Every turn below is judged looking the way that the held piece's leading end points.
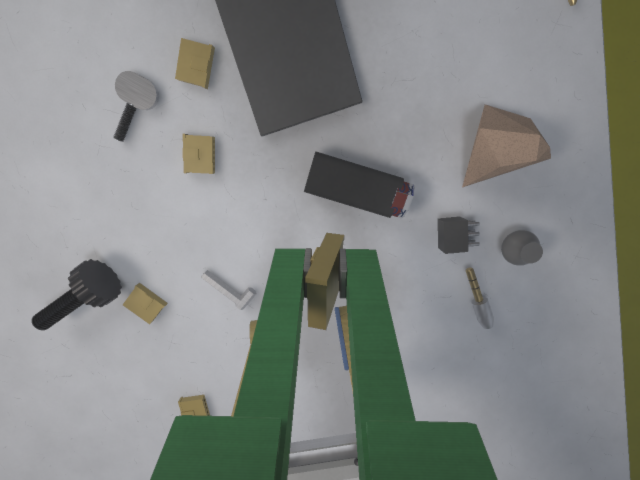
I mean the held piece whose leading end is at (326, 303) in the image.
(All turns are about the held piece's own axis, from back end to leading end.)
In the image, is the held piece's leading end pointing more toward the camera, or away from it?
away
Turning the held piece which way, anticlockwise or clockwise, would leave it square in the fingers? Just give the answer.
anticlockwise
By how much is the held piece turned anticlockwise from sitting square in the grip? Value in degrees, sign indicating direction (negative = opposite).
-13
